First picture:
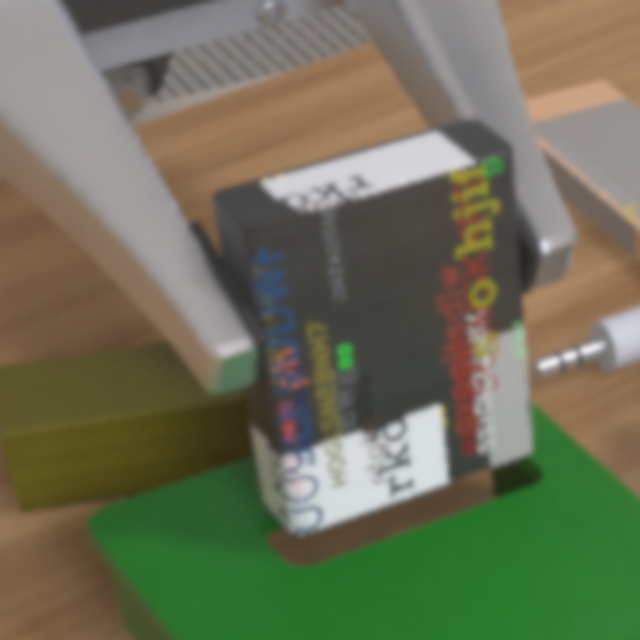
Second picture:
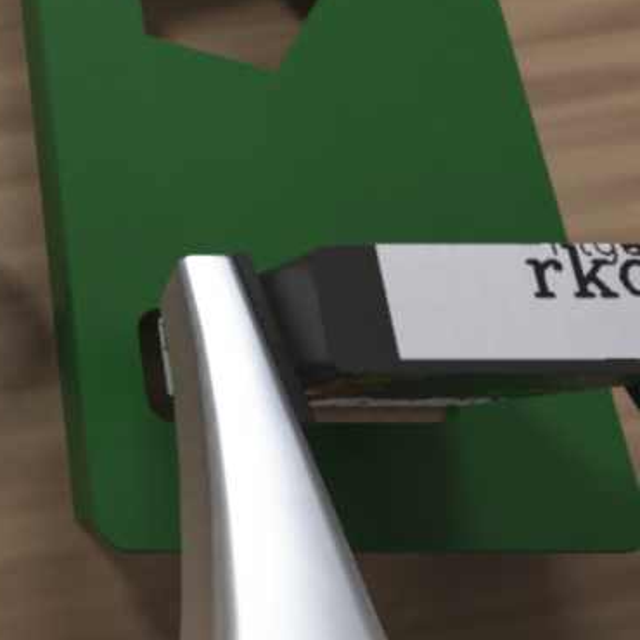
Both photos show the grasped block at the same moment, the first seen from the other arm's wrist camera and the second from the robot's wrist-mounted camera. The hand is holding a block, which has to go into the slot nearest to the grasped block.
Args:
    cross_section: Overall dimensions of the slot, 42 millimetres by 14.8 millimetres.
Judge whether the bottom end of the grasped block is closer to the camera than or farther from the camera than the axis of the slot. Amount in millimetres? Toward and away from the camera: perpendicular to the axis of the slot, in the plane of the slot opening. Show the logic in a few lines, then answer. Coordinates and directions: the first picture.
The first picture: leading end at [400, 473], slot at [402, 499]
The second picture: leading end at [312, 358], slot at [297, 363]
Let g be the gap along the axis, d the offset away from the first picture's camera, and s the offset to the right in the first picture
s ≈ 0.1 mm
In the first picture it looks 3.7 mm out along the axis: 0.84 g + 0.55 d = 3.7
In the second picture it looks -0.3 mm across the axis (down is positive): 0.81 d - 0.58 s = -0.3
Solving: g = 4.6 mm, d = -0.3 mm
=> closer, 0.3 mm
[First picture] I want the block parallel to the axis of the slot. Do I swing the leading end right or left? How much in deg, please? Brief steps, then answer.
Leading end at [400, 473]
30 mm back along its center line: [377, 281]
If it were straight, that would be at [377, 281]
The difference has a component of 0.2 px left
At about 7.48 px/mm, that's 0.2 / 7.48 = 0.0 mm
Its tail end leans asin(0.0 / 30) = 0° that way
=> 0 degrees
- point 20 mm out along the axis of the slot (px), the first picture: [388, 377]
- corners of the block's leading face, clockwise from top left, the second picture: [156, 312], [450, 311], [472, 405], [169, 406]
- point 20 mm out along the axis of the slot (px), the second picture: [370, 346]
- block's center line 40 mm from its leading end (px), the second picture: [493, 315]
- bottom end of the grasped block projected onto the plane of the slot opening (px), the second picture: [297, 361]
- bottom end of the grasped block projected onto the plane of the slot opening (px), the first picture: [403, 500]
